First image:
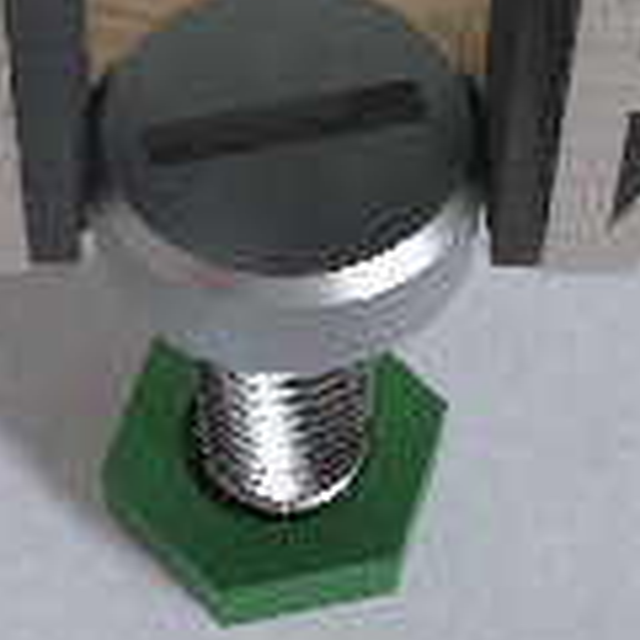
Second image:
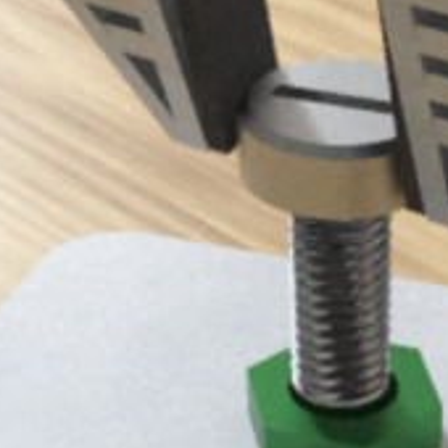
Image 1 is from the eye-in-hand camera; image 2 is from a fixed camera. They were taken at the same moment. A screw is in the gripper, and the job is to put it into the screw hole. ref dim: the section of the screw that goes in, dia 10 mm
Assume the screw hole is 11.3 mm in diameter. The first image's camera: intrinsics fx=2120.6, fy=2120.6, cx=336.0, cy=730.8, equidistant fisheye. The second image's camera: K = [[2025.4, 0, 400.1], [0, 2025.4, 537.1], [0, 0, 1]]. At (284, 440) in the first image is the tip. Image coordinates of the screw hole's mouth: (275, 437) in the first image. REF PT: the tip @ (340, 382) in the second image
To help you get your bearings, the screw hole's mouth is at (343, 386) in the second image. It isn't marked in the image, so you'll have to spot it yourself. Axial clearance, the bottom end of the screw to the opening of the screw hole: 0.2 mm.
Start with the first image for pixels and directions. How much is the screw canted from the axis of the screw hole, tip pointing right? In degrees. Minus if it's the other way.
0
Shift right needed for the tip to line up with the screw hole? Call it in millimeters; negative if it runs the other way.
-0.5
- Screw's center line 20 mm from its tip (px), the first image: (285, 256)
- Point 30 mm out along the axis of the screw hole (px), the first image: (275, 137)
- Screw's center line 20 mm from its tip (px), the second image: (340, 209)
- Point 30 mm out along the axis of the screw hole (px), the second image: (343, 118)
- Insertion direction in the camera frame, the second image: [-0.02, 0.77, 0.63]
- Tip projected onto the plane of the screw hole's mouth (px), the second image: (340, 384)
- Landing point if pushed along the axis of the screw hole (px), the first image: (284, 441)
